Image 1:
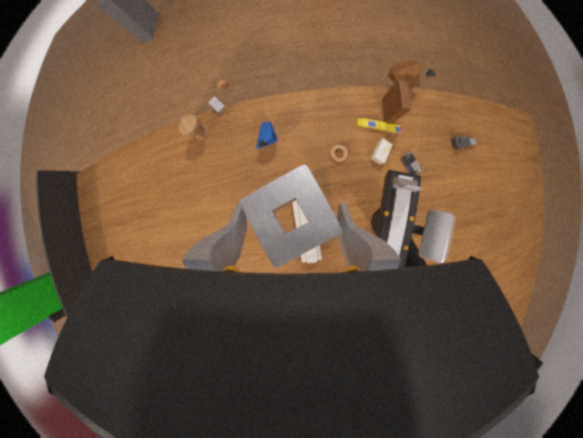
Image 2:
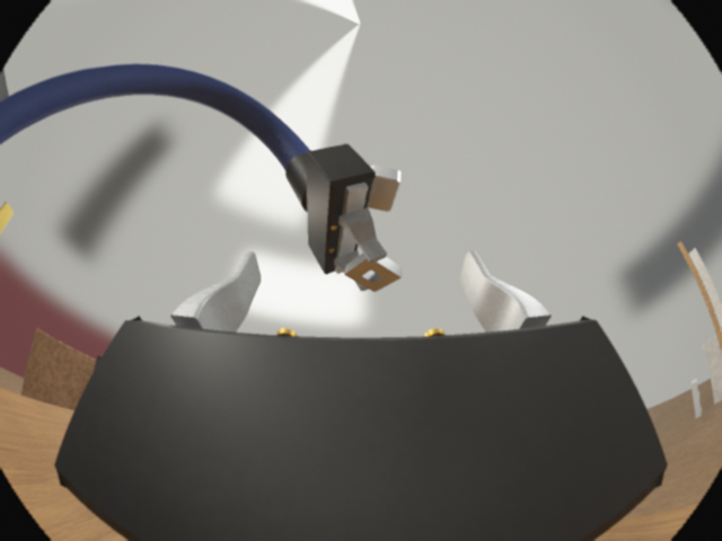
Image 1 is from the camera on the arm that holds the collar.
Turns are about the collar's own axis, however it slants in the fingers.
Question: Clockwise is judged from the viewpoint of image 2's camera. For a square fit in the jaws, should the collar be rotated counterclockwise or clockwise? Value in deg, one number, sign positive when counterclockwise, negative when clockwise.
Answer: 28

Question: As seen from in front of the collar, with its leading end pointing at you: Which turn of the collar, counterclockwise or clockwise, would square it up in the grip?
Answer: counterclockwise
